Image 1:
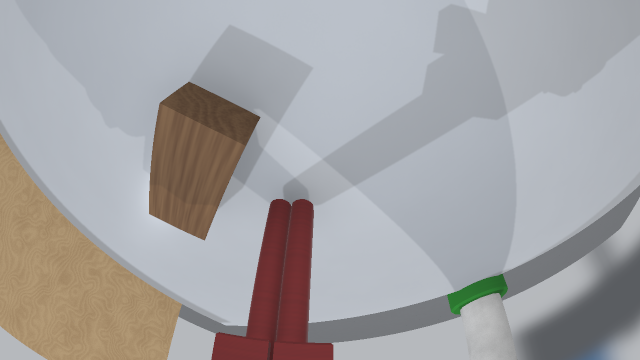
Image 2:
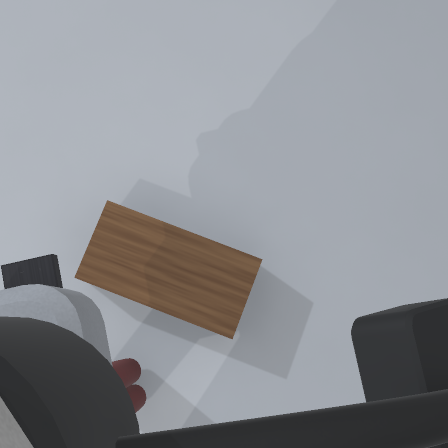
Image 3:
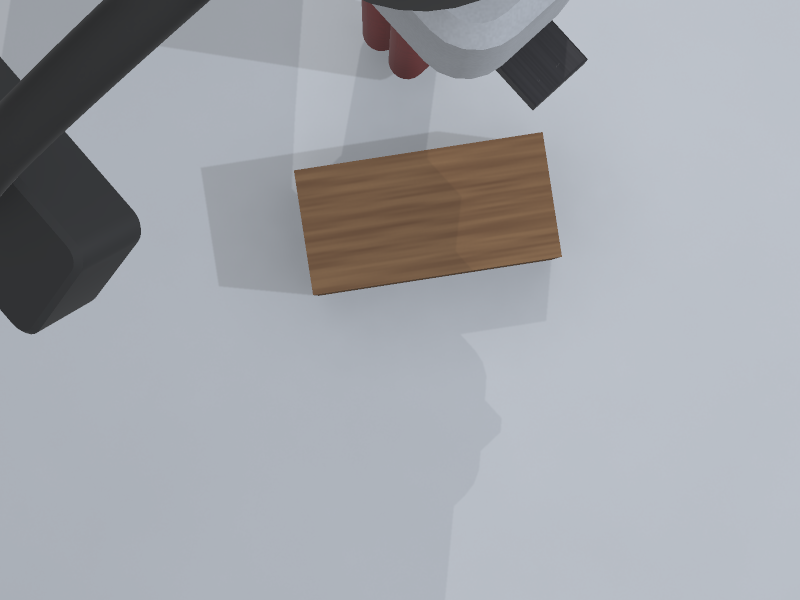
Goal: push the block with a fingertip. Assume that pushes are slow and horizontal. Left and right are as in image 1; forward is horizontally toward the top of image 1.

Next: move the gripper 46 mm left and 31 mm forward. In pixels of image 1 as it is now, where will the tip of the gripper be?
(208, 167)

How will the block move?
It slides along with almost no turn.

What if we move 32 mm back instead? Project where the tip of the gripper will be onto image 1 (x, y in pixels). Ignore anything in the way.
(296, 238)
